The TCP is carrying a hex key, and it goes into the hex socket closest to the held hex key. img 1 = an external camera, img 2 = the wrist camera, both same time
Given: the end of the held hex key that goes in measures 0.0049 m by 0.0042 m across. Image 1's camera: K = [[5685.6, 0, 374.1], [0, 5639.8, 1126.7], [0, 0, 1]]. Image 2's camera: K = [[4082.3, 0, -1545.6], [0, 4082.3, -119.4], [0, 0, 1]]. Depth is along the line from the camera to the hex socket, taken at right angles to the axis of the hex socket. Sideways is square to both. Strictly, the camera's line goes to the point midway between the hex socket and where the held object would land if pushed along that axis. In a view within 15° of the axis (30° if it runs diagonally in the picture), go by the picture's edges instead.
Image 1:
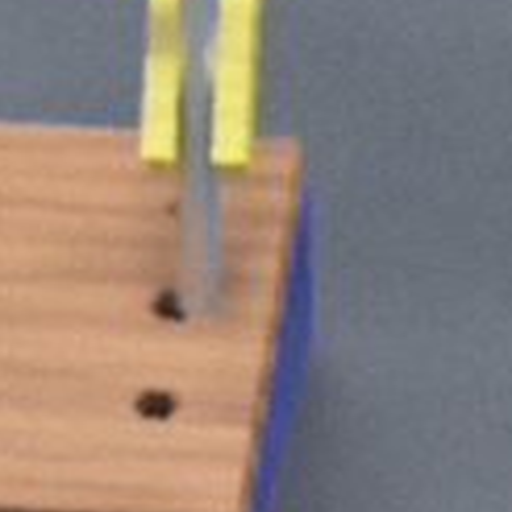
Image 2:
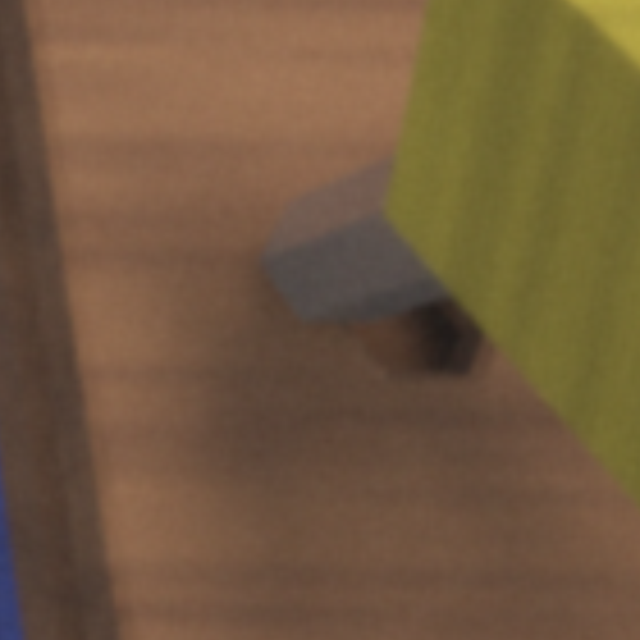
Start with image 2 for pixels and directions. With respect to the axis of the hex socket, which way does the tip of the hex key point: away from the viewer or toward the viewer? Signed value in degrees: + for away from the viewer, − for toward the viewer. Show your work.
If it were straight, the hex key would be seen about 30° from end-on
It's seen about 24° from end-on
Its back end leans 30 - 24 = 6° toward the viewer, so its tip points away from the viewer
Final answer: 6

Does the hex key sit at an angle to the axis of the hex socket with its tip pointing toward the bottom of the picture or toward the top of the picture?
up

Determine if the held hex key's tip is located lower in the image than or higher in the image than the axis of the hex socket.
higher

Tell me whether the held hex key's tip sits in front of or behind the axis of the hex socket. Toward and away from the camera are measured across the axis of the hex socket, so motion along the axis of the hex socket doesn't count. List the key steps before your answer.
Image 2: tip at (327,262), hex socket at (419,301)
Image 1: tip at (198,309), hex socket at (173,304)
Let g be the gap along the axis, d the offset away from image 2's camera, and s the offset downward in image 2
s ≈ -2.8 mm
In image 2 it looks -1.4 mm out along the axis: 0.51 g + 0.86 d + 0.02 s = -1.4
In image 1 it looks -0.8 mm out along the axis: 0.73 g - 0.32 d + 0.6 s = -0.8
Solving: g = 0.4 mm, d = -1.8 mm
Final answer: in front

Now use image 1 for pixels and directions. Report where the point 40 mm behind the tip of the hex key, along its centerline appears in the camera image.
(198,19)

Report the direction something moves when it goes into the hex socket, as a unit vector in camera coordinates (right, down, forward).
[0.01, 0.63, 0.78]

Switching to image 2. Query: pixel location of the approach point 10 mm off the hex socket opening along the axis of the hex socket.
(551,201)

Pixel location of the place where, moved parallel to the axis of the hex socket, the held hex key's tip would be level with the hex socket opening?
(321,267)

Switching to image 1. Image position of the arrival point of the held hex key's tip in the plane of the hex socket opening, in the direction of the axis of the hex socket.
(198,312)
